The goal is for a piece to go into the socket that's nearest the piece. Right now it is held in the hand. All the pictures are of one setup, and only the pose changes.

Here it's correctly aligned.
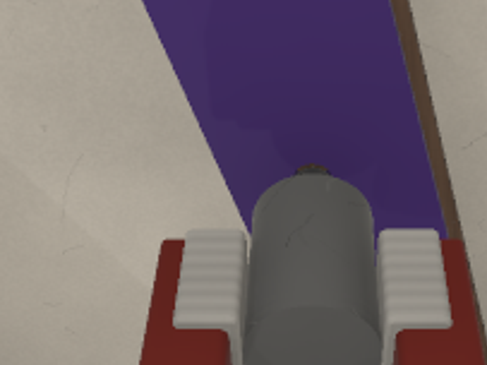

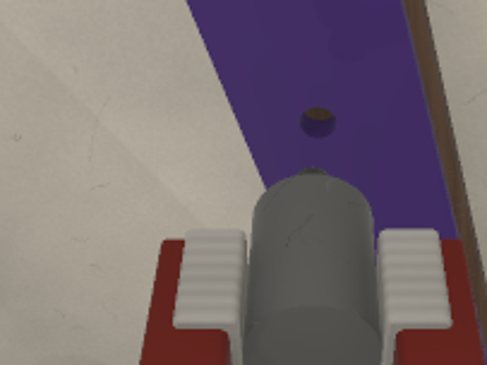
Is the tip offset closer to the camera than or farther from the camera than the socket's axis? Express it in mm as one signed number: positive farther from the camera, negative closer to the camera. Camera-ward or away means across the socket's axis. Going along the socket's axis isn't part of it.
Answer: 0
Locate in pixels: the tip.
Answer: (312, 182)
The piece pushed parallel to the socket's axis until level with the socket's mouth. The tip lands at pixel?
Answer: (318, 122)
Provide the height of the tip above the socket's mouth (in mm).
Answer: 15

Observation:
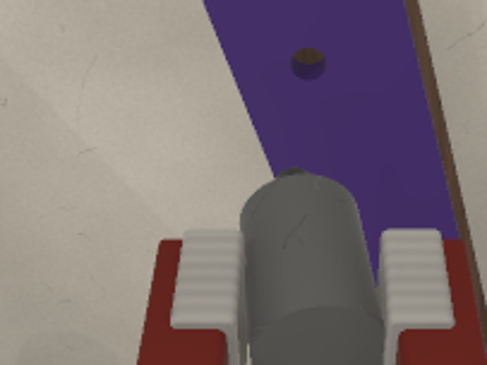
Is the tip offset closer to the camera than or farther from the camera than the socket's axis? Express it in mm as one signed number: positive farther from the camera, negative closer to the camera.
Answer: +5
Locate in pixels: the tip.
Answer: (293, 182)
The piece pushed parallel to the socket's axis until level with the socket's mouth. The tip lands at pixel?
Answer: (295, 91)
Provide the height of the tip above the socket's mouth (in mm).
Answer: 24

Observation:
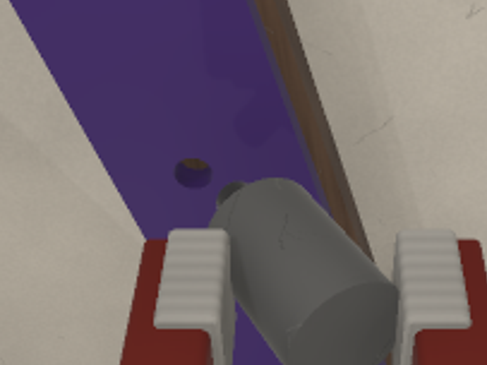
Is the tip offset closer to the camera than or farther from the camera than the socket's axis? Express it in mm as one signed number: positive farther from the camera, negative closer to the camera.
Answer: -2
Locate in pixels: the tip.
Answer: (233, 197)
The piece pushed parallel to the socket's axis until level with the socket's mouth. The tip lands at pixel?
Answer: (236, 167)
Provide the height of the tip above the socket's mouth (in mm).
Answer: 7
